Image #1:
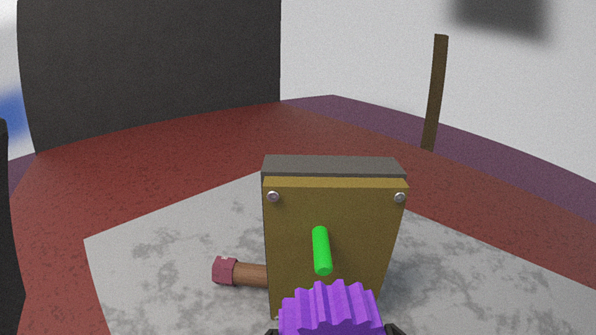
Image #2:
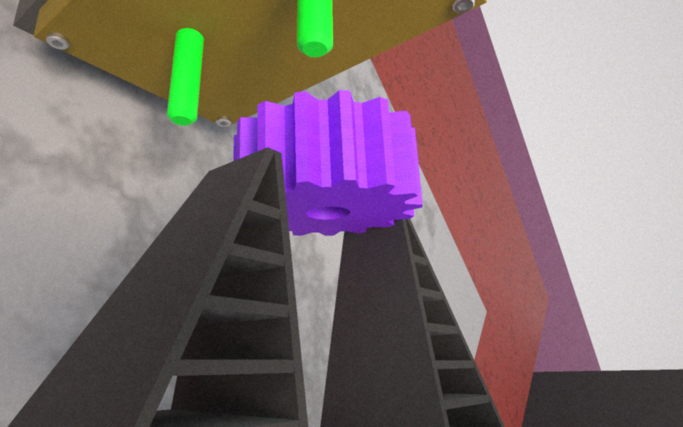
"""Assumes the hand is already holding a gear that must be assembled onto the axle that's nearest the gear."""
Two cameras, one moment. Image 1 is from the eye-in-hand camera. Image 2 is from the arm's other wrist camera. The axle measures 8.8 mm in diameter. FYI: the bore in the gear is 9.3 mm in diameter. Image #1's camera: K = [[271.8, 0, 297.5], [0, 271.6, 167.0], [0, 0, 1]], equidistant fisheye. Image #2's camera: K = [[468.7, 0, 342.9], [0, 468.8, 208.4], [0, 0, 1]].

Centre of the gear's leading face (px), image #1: [327, 310]
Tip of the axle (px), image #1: [323, 271]
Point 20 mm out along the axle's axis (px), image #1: [327, 304]
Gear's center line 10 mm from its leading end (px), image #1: [330, 330]
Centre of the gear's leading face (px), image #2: [325, 137]
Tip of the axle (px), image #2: [315, 49]
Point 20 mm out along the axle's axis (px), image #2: [315, 122]
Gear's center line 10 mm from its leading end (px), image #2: [326, 180]
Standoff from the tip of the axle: 25.1 mm
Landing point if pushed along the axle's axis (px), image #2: [323, 43]
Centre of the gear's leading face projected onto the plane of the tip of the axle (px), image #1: [323, 267]

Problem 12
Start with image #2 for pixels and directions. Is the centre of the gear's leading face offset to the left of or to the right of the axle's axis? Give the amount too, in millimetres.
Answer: 2.1 mm right

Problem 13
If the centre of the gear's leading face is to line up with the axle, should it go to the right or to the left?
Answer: Left

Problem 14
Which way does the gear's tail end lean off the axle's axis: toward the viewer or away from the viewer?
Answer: Away

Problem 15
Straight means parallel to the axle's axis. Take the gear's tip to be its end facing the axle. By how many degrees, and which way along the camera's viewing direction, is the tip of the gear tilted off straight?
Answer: 1.8° toward the camera

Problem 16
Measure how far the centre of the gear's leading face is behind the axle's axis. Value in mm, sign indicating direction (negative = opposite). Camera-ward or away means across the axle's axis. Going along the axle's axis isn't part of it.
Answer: -2.4

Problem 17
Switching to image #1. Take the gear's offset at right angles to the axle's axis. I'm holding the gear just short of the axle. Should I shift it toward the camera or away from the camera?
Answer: I should shift it away from the camera.

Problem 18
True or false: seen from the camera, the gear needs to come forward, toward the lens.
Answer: False
